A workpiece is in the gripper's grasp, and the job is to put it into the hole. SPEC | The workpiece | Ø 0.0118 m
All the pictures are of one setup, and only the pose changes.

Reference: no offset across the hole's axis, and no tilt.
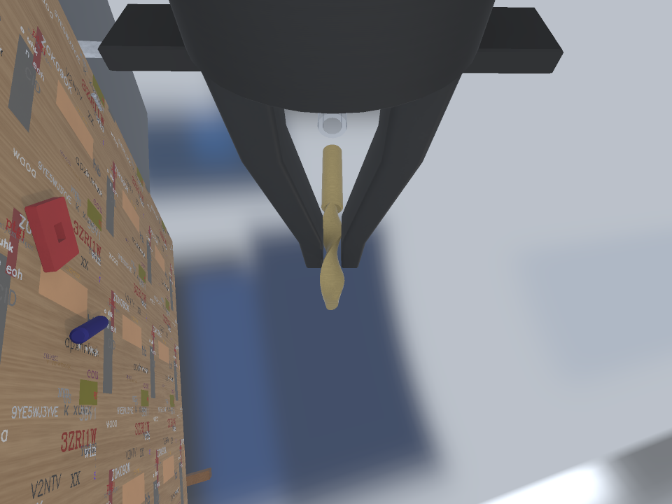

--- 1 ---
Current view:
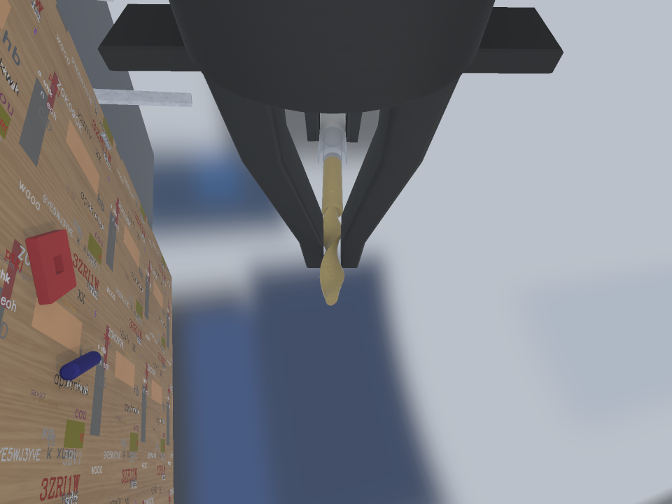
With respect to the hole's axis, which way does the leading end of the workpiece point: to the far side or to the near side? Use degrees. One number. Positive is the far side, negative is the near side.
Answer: 2

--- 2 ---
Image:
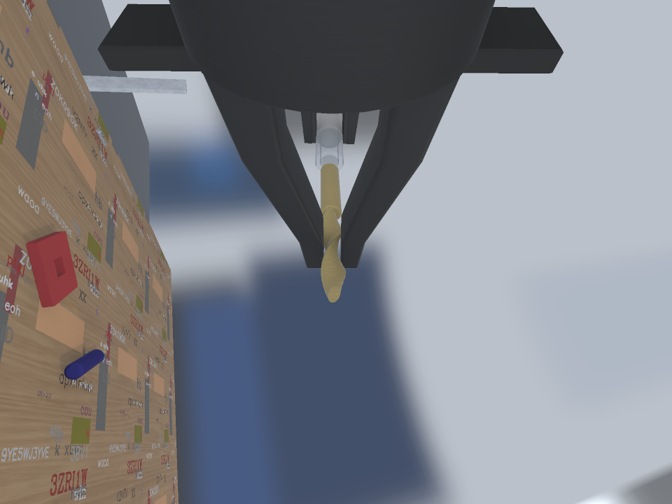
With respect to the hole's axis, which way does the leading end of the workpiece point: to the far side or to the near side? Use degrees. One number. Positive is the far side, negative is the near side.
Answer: 9
